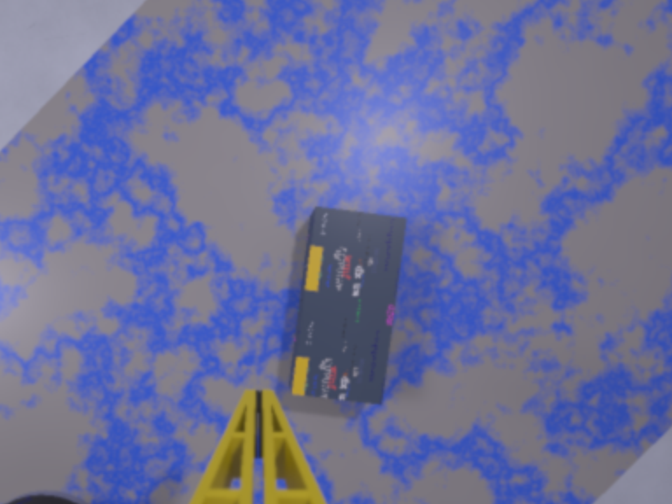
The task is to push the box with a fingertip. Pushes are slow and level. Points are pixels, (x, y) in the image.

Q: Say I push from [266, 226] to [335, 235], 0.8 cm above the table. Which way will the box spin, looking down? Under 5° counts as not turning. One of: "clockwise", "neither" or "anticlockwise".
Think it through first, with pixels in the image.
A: In the image, it goes mostly right.
The center of mass is at [344, 306].
The push's line passes above the center of mass.
Pushing right, above the center of mass, turns it clockwise.
Answer: clockwise
